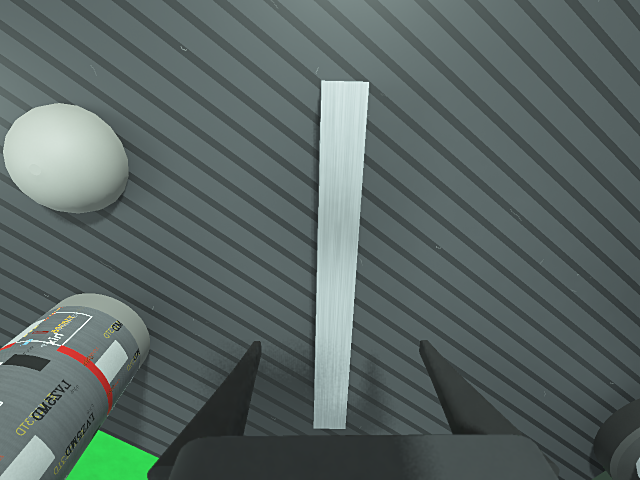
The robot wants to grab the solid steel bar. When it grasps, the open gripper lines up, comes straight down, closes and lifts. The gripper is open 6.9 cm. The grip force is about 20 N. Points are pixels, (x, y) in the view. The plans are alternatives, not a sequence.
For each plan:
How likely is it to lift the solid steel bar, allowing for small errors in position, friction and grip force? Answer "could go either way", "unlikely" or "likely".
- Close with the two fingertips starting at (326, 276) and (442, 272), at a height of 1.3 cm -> unlikely
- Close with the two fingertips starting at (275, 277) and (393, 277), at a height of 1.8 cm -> unlikely
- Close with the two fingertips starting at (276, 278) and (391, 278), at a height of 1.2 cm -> unlikely
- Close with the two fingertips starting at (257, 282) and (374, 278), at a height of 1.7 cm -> unlikely
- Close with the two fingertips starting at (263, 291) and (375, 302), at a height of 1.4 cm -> could go either way
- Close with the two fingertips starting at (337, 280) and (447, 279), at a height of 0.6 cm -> unlikely
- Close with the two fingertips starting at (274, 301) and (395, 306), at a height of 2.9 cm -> unlikely
